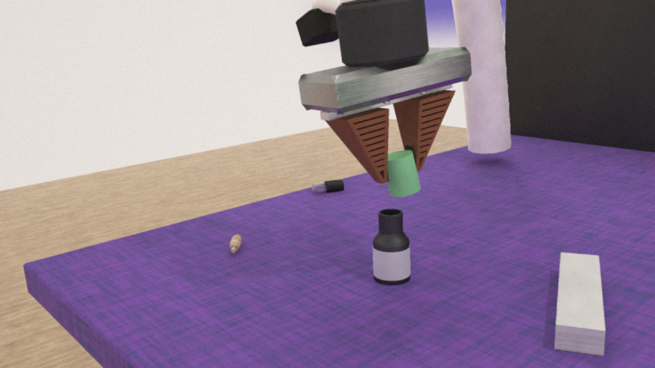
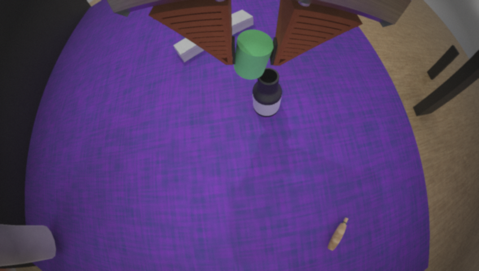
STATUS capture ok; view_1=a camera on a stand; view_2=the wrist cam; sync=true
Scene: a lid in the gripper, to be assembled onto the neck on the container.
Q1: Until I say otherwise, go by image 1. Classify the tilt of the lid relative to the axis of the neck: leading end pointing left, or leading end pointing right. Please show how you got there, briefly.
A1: Leading end at (405, 191)
20 mm back along its center line: (399, 167)
If it were straight, that would be at (405, 166)
The difference has a component of 5.6 px left
At about 1.33 px/mm, that's 5.6 / 1.33 = 4.2 mm
Its top leans asin(4.2 / 20) = 12° that way, so its leading end points right
=> right
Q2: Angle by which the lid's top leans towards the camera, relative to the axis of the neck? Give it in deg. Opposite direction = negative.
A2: 2
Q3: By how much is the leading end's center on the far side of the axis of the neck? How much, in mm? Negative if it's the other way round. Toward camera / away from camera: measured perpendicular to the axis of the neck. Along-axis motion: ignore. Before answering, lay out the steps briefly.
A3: Image 1: leading end at (405, 191), neck at (390, 212)
Image 2: leading end at (249, 66), neck at (268, 75)
Let g be the gap along the axis, d the offset away from image 1's camera, and s the offset to the right in image 1
s ≈ 11.7 mm
In image 1 it looks 15.5 mm out along the axis: 0.95 g + 0.31 d = 15.5
In image 2 it looks 6.1 mm out along the axis: 0.61 g - 0.67 d + 0.42 s = 6.1
Solving: g = 13.0 mm, d = 10.1 mm
=> 10.1
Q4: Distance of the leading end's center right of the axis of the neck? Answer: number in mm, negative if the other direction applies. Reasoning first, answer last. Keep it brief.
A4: Leading end at (405, 191), neck at (390, 212)
Gap along the axis ≈ 13.1 mm
Pushed straight on, it lands at (405, 207)
Its miss has a component of 15.4 px right
Scale that way ≈ 1.32 px/mm
Offset = 15.4 / 1.32 = 11.7 mm
=> 11.7
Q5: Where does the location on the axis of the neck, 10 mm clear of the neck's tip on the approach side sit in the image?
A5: (390, 199)
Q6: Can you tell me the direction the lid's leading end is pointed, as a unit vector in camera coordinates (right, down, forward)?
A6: [0.26, 0.93, 0.26]
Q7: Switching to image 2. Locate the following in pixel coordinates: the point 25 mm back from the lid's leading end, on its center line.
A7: (254, 46)
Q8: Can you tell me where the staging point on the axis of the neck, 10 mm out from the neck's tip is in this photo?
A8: (268, 68)
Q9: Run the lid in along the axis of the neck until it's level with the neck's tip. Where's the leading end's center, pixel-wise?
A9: (250, 76)
